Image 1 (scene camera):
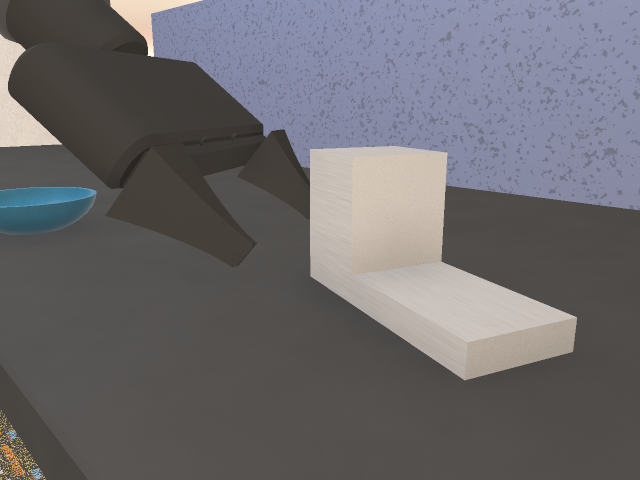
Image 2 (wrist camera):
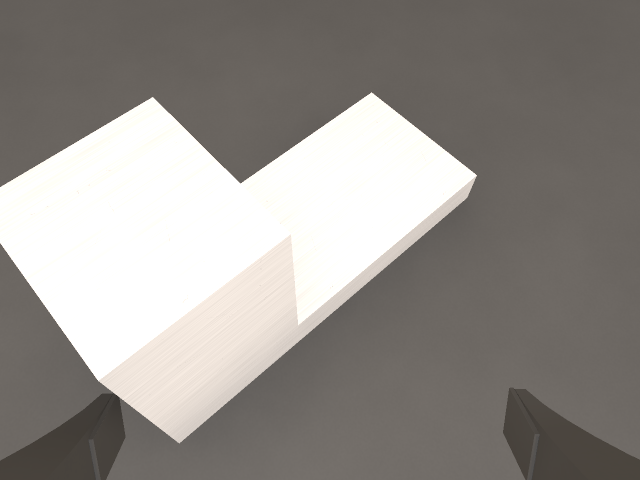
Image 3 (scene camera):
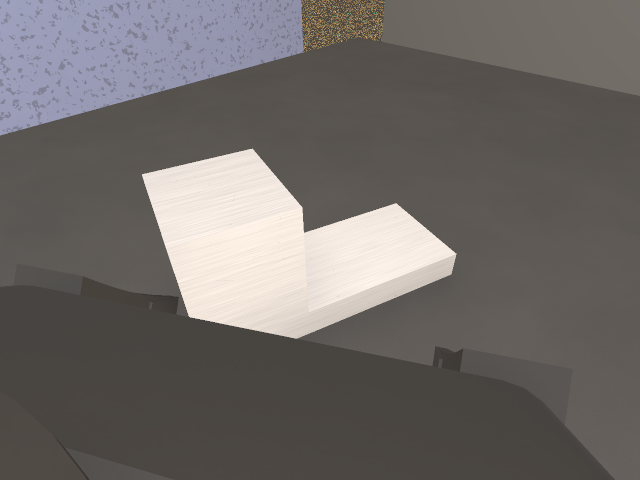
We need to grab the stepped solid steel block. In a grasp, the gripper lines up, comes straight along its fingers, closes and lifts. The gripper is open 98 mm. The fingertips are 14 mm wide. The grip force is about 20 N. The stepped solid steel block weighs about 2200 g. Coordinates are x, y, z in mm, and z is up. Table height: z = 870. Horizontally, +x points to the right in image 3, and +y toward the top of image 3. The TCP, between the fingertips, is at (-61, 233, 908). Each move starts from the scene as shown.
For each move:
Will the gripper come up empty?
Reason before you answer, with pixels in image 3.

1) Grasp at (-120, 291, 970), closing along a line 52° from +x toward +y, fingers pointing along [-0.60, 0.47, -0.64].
Open fingertips: (2, 165) and (235, 81)
Their height above the table: 100 mm
Way in: clear.
Between the pads: nothing. They close 27 mm to the side of it.
Answer: Yes.

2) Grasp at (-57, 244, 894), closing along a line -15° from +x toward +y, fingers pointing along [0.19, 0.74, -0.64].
Open fingertips: (201, 315) and (432, 361)
Their height above the table: 24 mm
Way in: a finger hits the stepped solid steel block at (185, 303).
Answer: Yes.
